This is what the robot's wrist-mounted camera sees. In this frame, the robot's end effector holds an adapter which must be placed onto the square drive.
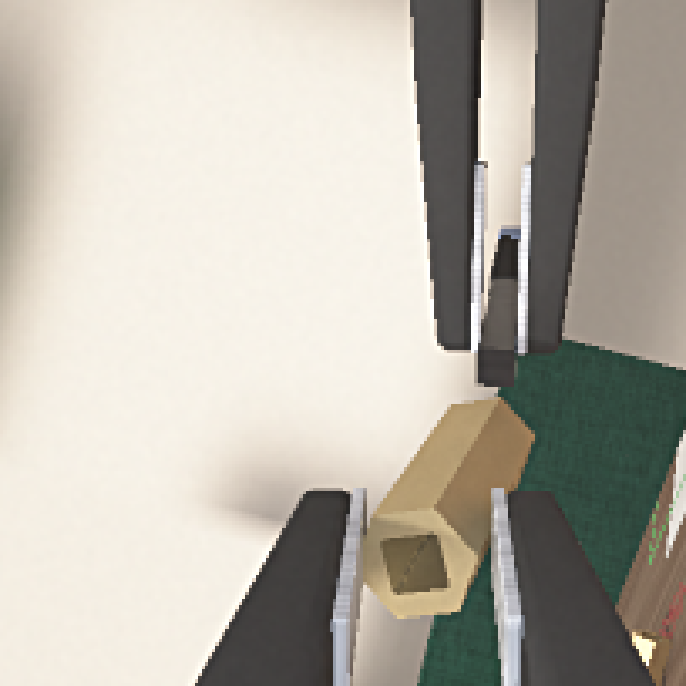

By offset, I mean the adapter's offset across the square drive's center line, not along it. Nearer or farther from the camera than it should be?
farther

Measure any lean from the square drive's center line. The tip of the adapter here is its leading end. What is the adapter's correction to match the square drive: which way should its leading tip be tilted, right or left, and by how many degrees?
Left, 8 degrees

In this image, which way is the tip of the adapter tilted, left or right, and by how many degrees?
Right, 8 degrees

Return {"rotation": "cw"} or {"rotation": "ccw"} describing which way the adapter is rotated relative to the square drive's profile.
{"rotation": "ccw"}

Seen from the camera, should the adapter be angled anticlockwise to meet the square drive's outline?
No

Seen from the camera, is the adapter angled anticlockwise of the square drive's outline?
Yes
